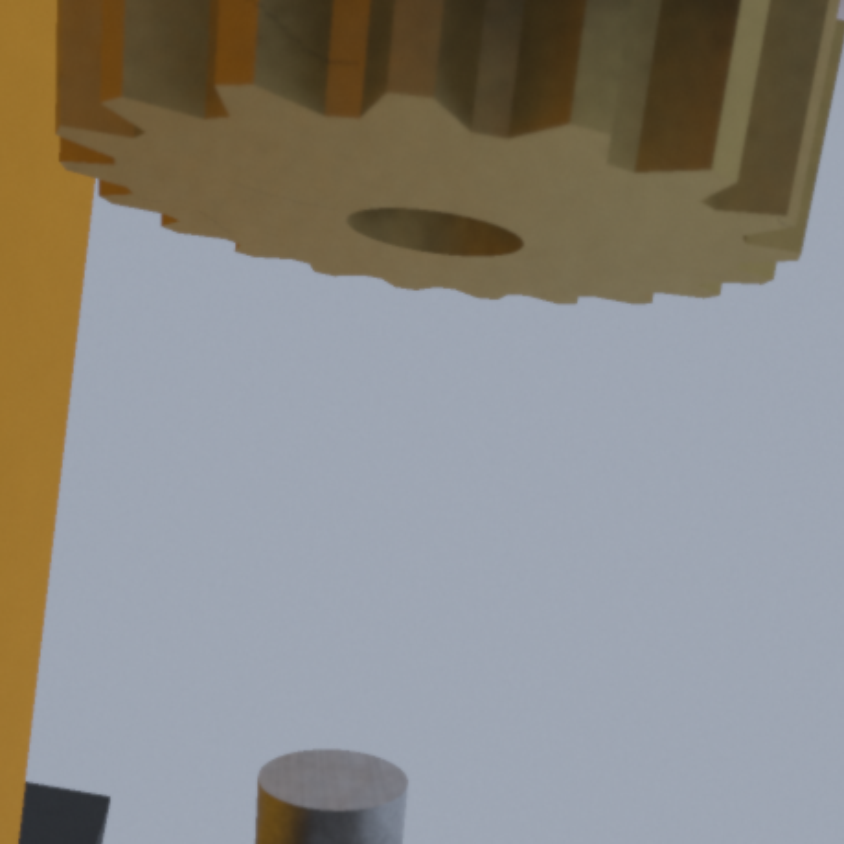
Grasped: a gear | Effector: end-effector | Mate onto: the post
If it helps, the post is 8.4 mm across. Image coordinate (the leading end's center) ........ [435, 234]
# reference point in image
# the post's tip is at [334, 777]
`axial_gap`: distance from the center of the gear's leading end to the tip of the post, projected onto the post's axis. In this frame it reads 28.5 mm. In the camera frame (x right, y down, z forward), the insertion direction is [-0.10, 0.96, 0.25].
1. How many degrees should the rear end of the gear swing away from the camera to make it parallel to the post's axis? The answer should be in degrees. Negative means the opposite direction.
-1
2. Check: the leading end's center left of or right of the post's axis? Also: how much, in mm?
3.1 mm right
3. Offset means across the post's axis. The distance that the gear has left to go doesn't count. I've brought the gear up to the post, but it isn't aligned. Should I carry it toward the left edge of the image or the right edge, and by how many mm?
The left edge, 3.1 mm
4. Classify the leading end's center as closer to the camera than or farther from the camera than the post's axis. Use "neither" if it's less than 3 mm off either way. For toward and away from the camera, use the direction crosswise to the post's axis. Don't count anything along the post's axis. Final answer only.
neither
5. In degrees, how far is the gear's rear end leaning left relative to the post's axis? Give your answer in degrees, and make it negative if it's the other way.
-1
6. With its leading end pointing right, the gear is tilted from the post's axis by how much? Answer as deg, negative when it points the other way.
-1
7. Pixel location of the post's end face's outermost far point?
[338, 749]
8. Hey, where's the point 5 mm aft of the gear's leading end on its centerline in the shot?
[447, 119]
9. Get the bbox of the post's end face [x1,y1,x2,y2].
[258, 749, 408, 810]
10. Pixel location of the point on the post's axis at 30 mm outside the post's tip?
[374, 191]
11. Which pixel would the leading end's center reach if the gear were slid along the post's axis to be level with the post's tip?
[388, 779]
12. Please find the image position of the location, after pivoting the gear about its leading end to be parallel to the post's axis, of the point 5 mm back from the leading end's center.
[445, 118]
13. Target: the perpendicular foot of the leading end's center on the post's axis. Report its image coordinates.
[372, 225]
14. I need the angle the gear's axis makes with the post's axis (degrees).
2
